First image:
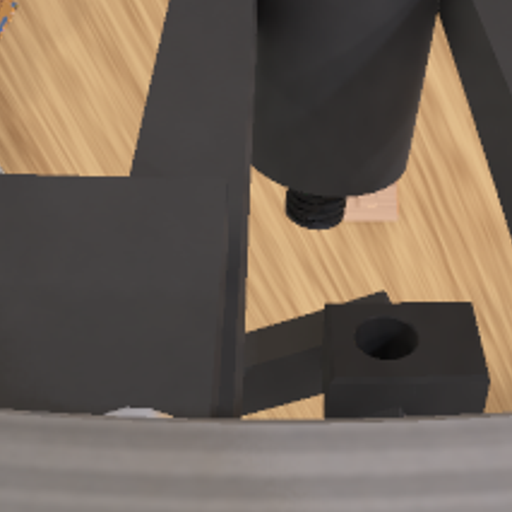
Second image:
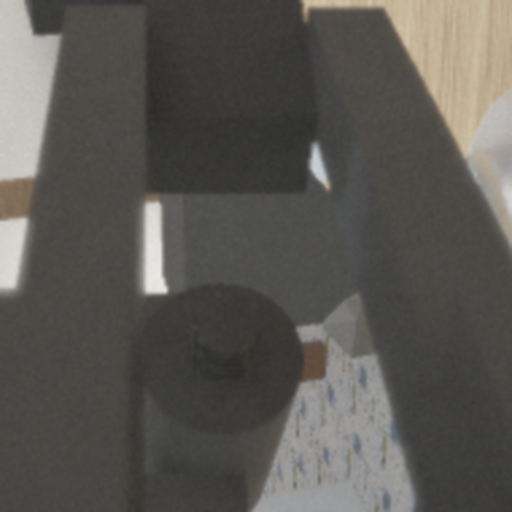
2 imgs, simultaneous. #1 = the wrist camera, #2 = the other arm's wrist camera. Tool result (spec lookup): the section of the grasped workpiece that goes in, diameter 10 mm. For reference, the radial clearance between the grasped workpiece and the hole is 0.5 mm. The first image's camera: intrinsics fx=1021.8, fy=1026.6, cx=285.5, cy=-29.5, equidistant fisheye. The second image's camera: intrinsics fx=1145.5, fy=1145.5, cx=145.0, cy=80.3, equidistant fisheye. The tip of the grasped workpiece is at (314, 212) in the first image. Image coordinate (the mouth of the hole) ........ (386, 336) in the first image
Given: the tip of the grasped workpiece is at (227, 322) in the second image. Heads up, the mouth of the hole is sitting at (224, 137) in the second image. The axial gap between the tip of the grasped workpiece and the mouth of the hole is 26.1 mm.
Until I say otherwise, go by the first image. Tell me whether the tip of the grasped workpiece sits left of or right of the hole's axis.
Left

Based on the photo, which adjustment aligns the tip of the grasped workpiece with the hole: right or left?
Right

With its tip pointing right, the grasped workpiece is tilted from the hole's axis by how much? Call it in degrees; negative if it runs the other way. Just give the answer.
-5

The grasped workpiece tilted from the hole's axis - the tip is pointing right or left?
Left
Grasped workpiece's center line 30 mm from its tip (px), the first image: (340, 46)
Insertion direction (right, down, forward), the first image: [-0.03, 0.92, 0.39]
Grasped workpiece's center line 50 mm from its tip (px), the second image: (208, 437)
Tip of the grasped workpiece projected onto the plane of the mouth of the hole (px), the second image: (238, 219)
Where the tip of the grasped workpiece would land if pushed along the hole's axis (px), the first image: (307, 331)

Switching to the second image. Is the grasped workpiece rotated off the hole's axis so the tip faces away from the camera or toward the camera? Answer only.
Toward

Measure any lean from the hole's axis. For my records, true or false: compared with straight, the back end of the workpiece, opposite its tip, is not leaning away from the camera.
False
